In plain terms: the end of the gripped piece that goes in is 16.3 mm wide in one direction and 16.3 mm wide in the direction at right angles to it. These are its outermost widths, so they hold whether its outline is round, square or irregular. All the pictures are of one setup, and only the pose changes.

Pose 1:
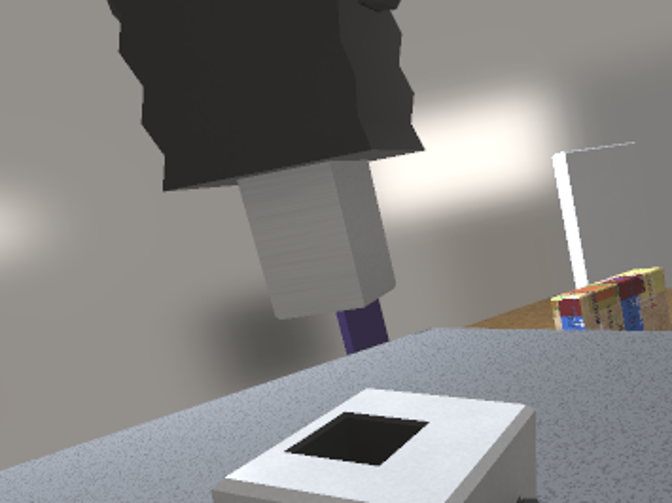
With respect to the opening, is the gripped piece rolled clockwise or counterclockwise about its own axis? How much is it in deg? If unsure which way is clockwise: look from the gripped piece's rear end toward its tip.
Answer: 10.0 deg counterclockwise
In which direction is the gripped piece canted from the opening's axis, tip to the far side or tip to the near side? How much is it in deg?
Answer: 2.8 deg to the near side
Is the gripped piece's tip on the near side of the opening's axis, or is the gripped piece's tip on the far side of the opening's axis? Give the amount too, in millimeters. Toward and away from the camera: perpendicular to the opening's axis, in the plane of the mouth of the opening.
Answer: 1.6 mm to the near side
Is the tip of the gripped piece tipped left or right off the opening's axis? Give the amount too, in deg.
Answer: 8.2 deg right
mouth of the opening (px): [360, 436]
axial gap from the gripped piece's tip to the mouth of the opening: 27.0 mm

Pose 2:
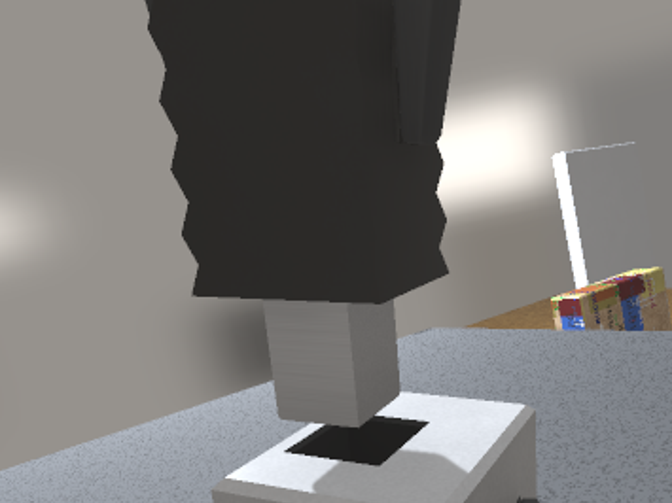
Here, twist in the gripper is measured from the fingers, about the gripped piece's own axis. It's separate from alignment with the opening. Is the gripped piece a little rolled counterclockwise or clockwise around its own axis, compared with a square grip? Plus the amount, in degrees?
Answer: 0.0 deg
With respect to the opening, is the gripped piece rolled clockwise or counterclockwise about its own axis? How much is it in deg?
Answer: 2.4 deg counterclockwise
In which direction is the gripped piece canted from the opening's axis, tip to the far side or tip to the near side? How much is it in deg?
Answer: 0.0 deg
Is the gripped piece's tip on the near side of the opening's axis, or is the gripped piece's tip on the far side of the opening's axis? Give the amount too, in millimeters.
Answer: 1.5 mm to the near side
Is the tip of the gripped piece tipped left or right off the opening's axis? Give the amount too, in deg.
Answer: 0.0 deg
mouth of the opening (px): [360, 436]
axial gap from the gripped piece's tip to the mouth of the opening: 6.9 mm

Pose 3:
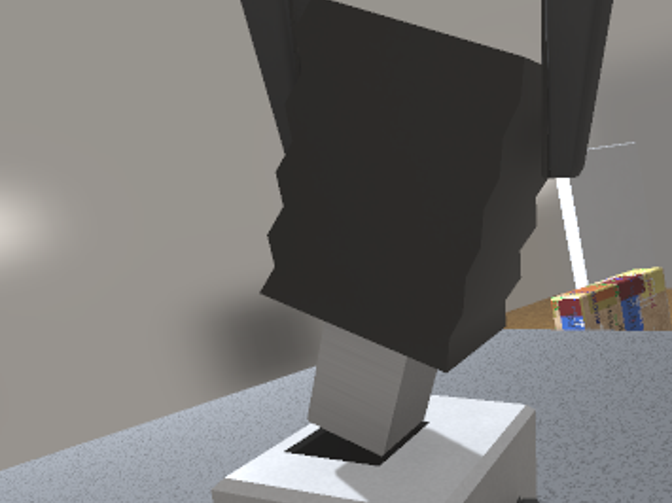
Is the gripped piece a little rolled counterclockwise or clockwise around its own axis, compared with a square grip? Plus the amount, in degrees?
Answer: 0.2 deg clockwise
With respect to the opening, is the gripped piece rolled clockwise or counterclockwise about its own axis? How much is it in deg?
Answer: 0.0 deg
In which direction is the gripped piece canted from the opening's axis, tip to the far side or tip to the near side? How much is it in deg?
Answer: 11.3 deg to the far side
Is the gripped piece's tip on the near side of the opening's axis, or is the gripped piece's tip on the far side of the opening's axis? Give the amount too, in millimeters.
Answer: 0.8 mm to the near side
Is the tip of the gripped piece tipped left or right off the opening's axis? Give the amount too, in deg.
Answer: 14.8 deg left
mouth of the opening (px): [360, 436]
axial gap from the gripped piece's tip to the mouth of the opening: 3.1 mm

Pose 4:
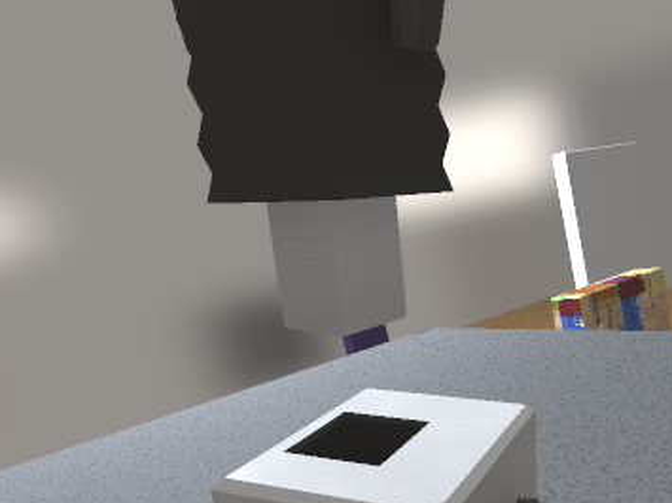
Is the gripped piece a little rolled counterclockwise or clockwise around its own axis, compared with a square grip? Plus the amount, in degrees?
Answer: 14.4 deg clockwise
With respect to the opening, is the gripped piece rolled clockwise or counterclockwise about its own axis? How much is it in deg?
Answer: 14.4 deg clockwise
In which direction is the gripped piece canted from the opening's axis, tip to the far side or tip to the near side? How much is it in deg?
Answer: 1.0 deg to the near side
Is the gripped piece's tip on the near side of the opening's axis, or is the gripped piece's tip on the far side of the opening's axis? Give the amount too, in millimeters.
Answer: 5.1 mm to the far side
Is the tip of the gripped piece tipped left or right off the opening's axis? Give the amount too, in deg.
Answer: 1.0 deg right
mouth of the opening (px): [360, 436]
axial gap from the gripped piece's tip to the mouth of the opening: 21.6 mm

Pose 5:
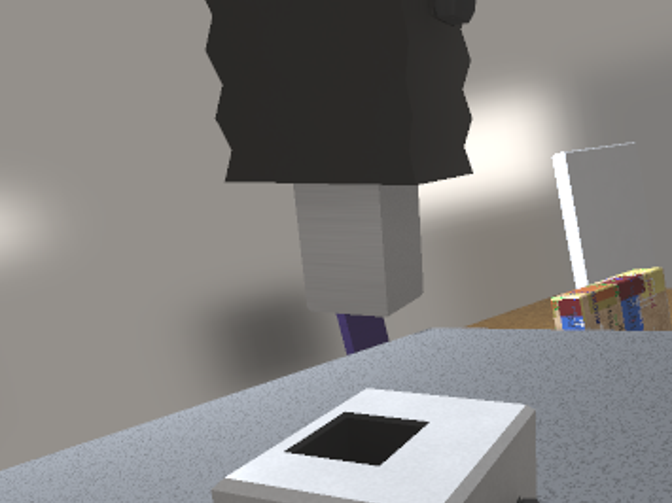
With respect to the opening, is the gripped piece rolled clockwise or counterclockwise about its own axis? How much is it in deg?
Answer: 3.4 deg counterclockwise
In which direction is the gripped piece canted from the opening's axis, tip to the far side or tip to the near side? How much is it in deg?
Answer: 3.2 deg to the far side
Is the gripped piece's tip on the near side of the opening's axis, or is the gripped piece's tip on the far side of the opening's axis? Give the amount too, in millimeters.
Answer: 5.6 mm to the far side
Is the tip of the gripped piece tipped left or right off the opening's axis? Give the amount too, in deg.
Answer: 0.3 deg left
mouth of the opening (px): [360, 436]
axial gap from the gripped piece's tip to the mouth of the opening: 25.1 mm

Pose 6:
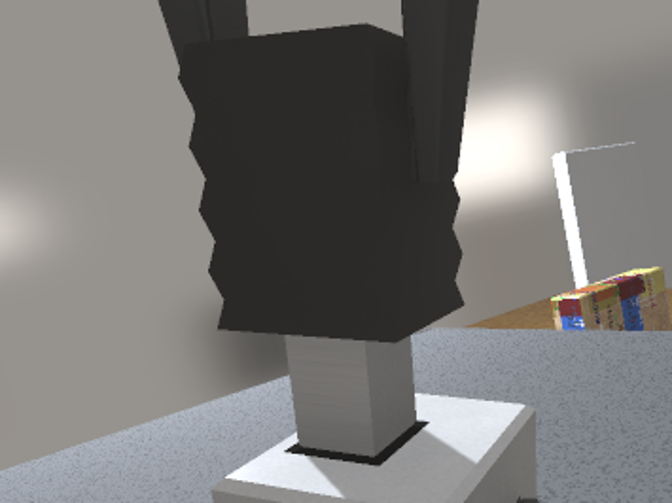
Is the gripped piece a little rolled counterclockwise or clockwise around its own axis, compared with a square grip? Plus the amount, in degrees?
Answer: 0.0 deg
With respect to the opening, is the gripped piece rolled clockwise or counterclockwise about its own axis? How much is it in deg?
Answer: 0.0 deg
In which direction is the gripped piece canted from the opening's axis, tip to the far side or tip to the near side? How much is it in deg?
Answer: 0.0 deg
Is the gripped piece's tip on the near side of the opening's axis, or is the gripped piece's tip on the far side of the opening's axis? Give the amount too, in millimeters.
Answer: 0.0 mm
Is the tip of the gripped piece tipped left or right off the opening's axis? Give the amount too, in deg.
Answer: 0.0 deg
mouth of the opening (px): [360, 436]
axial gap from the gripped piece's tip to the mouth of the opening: 0.3 mm

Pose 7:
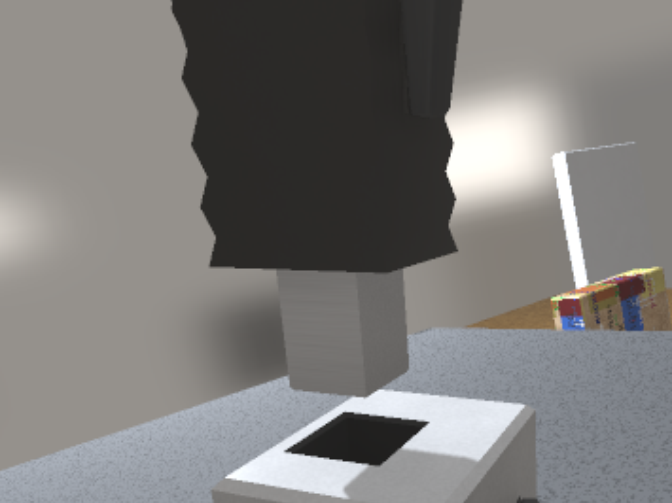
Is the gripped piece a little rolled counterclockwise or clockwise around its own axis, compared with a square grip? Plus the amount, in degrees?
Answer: 0.0 deg
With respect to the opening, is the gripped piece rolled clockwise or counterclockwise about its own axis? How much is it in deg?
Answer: 0.0 deg
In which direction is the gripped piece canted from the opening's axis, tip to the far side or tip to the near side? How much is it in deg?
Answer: 0.6 deg to the near side
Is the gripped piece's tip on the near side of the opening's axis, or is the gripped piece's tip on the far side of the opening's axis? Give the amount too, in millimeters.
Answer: 2.7 mm to the far side
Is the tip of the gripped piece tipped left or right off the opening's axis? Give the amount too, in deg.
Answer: 0.4 deg left
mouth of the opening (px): [360, 436]
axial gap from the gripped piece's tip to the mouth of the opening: 10.7 mm
